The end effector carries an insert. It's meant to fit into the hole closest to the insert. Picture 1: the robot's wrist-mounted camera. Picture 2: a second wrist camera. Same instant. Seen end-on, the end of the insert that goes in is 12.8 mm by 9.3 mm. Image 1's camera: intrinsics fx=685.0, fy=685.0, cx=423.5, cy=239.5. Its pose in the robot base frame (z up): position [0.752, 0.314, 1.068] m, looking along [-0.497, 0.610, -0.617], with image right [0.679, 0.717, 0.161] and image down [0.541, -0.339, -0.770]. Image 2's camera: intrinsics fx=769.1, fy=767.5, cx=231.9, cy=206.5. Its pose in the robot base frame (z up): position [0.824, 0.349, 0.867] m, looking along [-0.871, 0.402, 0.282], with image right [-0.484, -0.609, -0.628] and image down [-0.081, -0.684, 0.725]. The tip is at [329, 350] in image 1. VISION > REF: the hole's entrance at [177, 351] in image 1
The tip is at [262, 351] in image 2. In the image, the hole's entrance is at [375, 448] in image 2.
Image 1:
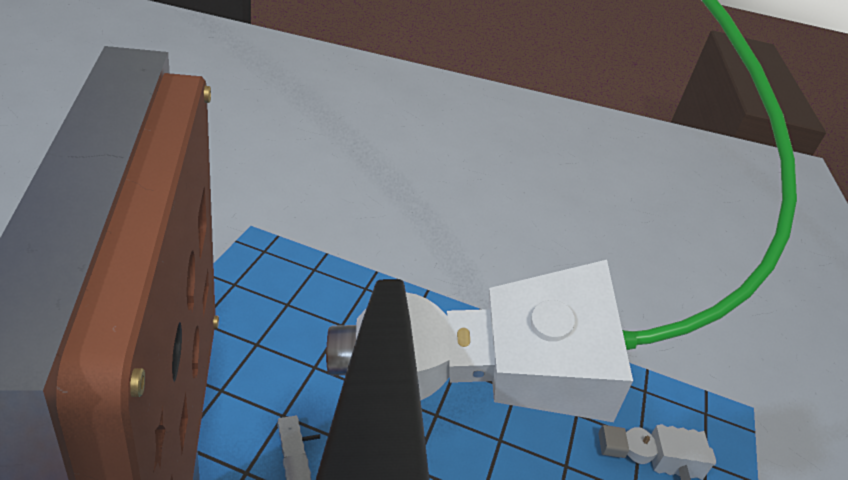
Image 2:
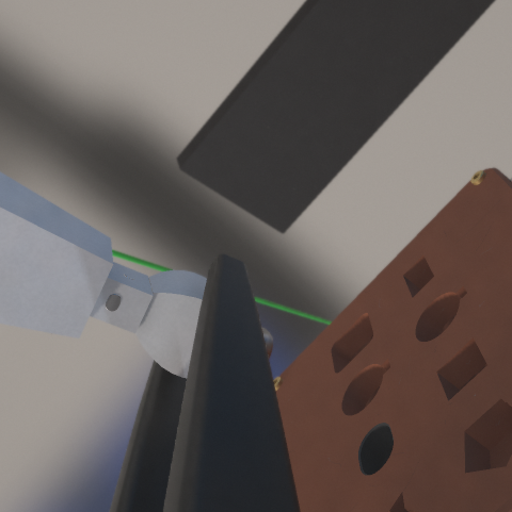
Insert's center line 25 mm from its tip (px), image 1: [428, 347]
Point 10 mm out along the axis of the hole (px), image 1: [221, 352]
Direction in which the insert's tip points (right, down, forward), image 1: [-1.00, 0.04, 0.02]
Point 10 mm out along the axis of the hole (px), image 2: [343, 425]
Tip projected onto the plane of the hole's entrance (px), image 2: [379, 436]
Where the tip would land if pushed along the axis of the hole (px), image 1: [179, 348]
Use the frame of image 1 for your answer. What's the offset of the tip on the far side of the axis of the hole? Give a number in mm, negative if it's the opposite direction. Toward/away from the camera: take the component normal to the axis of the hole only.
3.0
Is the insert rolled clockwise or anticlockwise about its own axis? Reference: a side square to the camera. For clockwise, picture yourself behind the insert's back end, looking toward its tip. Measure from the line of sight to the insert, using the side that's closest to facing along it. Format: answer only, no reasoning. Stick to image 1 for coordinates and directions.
Clockwise
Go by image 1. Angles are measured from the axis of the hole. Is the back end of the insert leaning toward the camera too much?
Yes
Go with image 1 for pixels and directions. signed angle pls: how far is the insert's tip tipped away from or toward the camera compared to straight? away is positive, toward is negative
+13°
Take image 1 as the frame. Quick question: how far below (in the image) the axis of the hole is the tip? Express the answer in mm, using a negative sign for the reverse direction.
-0.7
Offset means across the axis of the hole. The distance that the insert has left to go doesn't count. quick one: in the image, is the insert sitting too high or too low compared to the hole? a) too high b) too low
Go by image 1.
a
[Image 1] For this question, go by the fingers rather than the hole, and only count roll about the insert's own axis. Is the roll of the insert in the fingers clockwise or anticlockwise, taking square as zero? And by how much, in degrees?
22° anticlockwise
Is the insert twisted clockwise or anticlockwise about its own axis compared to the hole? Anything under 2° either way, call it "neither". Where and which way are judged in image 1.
Anticlockwise
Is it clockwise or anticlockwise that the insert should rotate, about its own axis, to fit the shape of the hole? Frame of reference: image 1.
Clockwise
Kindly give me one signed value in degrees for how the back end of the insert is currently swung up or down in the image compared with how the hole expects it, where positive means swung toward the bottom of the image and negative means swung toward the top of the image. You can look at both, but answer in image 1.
-3°
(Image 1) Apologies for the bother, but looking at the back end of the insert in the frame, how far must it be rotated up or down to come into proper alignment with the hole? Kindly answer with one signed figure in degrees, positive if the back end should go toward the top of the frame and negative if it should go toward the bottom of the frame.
-3°
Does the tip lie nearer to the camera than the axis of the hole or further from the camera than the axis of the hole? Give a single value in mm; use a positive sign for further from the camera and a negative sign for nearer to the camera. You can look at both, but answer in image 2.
1.5
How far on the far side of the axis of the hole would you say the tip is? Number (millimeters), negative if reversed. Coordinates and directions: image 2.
1.5
